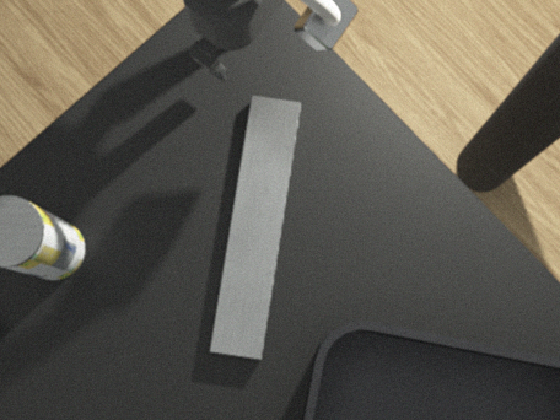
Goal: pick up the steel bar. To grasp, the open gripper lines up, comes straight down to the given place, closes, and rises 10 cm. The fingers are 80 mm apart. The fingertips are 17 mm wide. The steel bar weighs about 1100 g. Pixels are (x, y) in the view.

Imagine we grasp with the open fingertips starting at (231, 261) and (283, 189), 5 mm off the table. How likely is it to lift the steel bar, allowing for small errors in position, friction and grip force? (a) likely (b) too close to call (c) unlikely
c
